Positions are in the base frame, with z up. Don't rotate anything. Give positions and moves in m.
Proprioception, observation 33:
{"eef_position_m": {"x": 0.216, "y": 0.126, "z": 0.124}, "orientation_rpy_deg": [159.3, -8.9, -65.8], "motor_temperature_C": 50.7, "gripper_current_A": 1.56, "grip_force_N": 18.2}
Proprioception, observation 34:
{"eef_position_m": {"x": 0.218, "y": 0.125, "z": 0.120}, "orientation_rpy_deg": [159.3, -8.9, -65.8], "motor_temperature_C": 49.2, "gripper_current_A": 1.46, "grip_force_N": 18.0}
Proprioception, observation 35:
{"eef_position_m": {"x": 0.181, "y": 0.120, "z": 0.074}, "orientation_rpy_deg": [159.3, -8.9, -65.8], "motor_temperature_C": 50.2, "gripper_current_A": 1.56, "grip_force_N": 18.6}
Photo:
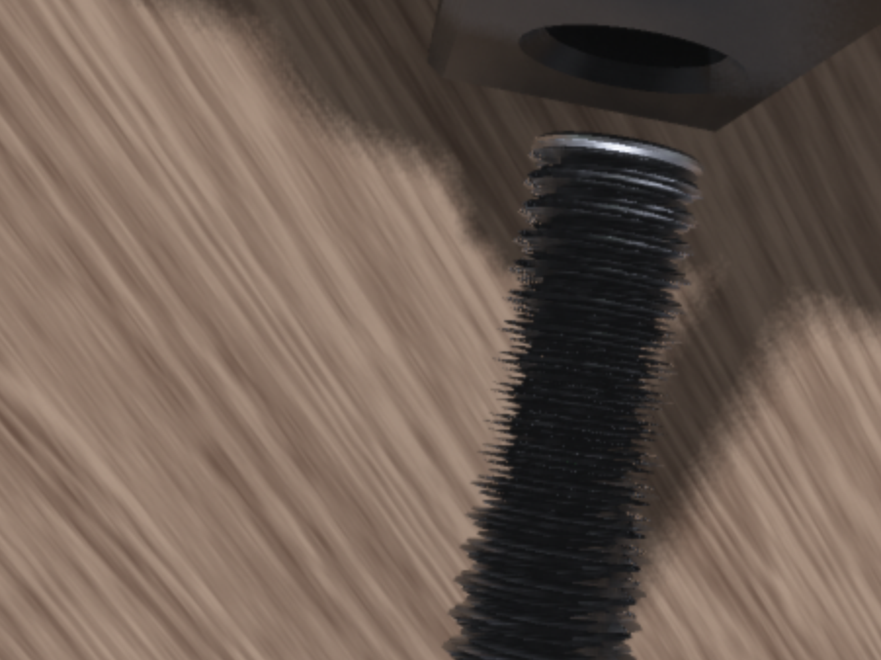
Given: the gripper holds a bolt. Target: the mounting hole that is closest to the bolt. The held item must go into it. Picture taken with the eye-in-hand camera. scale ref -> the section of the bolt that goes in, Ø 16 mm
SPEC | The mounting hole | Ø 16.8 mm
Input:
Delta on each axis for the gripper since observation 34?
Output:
{"x": -0.037, "y": -0.005, "z": -0.046}
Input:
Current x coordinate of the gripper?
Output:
0.181 m
